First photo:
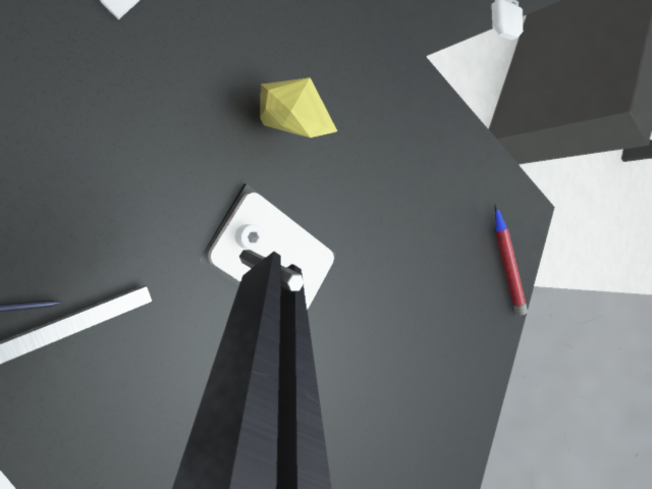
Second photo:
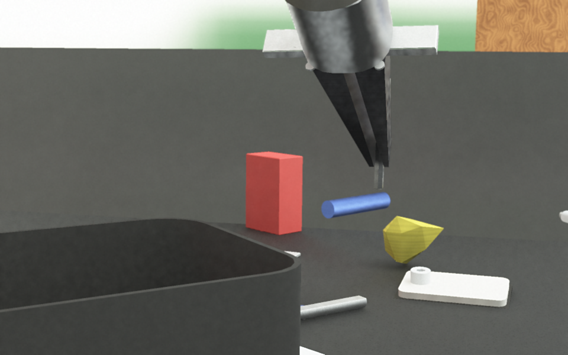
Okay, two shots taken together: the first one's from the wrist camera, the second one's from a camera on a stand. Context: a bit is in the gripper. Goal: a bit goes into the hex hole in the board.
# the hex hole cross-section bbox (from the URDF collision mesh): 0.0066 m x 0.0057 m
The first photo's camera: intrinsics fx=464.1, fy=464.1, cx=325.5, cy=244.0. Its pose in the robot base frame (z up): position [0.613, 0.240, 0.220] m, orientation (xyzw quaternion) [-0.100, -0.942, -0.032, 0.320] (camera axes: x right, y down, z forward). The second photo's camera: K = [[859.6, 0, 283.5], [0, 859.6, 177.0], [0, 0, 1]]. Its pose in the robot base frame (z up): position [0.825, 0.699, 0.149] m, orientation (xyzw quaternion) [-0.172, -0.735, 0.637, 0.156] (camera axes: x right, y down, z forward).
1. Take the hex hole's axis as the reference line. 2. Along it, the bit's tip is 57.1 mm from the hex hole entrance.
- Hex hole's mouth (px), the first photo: (253, 237)
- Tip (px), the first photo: (245, 256)
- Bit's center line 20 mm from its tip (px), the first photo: (270, 269)
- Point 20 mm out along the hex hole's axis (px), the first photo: (272, 239)
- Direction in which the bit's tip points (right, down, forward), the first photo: [-0.55, -0.20, 0.81]
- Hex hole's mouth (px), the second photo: (420, 269)
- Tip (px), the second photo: (378, 188)
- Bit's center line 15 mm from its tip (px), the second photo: (379, 164)
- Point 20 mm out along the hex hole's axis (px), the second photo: (421, 239)
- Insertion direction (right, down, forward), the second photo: [0.01, 0.98, 0.21]
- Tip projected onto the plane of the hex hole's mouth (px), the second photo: (377, 276)
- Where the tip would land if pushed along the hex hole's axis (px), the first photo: (192, 245)
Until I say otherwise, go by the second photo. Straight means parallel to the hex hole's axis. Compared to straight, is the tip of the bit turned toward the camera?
No
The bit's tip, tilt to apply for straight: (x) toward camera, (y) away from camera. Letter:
x
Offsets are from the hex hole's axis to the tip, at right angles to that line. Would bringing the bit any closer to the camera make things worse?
Yes
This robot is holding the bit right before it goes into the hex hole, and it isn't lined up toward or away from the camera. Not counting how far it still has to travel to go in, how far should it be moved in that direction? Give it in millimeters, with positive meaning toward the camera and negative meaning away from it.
-15.7 mm
